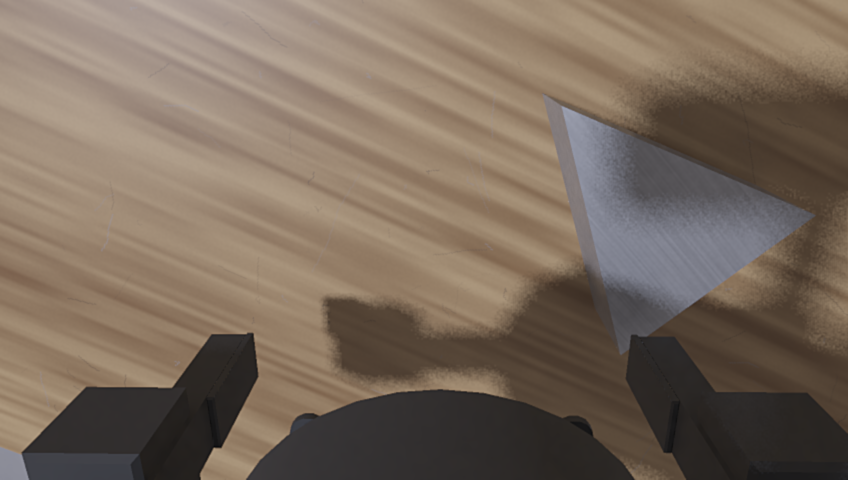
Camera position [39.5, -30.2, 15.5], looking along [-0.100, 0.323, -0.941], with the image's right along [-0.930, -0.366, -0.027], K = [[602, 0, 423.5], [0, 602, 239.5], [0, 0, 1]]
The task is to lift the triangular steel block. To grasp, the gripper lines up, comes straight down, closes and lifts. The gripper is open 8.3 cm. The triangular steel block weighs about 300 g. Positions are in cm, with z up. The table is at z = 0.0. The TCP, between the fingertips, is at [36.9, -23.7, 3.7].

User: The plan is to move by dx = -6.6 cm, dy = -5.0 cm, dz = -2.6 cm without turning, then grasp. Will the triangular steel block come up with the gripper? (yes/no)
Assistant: no
